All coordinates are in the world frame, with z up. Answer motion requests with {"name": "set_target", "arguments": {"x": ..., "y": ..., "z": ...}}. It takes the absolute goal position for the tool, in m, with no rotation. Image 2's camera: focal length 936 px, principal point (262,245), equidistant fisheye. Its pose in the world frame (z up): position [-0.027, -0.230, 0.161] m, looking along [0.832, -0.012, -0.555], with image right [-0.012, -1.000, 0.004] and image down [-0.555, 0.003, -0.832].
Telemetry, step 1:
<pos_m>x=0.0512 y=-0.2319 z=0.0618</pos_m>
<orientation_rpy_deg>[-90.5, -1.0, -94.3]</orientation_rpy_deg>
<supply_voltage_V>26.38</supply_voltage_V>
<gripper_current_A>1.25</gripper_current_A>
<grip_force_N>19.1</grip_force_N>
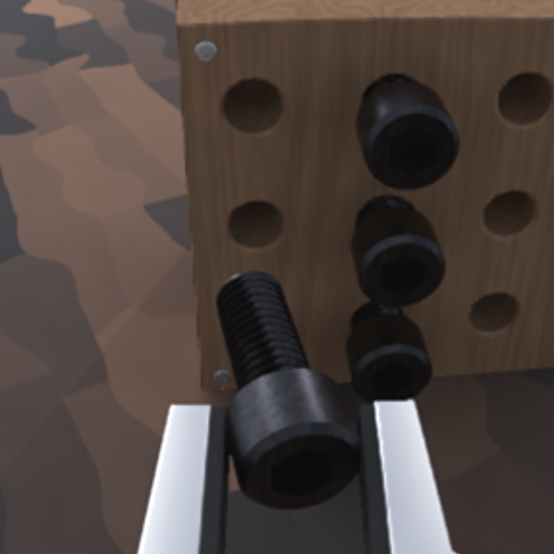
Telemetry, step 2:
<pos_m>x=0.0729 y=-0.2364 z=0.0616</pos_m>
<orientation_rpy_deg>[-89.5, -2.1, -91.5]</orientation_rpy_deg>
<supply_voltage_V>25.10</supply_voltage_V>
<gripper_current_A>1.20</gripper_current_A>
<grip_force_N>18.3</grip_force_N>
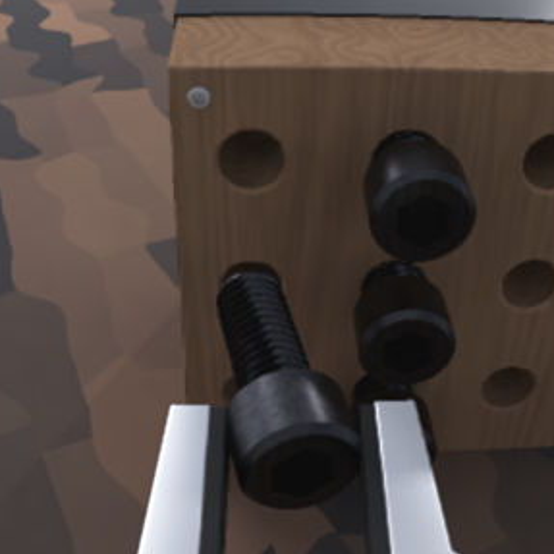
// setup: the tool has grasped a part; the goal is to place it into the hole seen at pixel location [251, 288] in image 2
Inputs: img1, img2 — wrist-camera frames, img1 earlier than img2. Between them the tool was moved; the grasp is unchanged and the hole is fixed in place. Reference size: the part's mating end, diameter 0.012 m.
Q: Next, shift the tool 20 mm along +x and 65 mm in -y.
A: {"name": "set_target", "arguments": {"x": 0.0929, "y": -0.3014, "z": 0.0616}}
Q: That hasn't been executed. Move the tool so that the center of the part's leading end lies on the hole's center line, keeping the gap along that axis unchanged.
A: {"name": "set_target", "arguments": {"x": 0.0729, "y": -0.2369, "z": 0.0465}}
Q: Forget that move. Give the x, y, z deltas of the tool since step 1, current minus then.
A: x=0.0217 y=-0.0045 z=-0.0002
